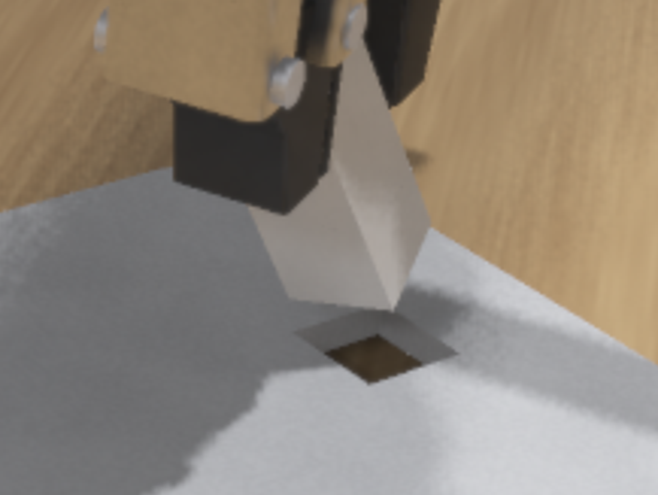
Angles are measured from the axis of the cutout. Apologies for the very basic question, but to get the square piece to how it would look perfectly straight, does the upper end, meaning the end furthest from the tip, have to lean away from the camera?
Yes

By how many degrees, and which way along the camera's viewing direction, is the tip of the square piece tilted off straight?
22° away from the camera

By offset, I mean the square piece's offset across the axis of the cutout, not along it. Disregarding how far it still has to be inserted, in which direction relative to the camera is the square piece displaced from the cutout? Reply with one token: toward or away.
away

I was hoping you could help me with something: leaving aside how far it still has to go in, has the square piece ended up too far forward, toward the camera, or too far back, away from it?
back

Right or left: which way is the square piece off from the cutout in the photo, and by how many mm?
Left, 2.6 mm

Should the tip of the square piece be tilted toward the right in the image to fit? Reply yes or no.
no

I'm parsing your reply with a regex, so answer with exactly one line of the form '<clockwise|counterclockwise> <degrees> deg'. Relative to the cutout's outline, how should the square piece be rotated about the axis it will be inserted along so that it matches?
clockwise 27 deg

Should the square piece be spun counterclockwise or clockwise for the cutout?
Clockwise
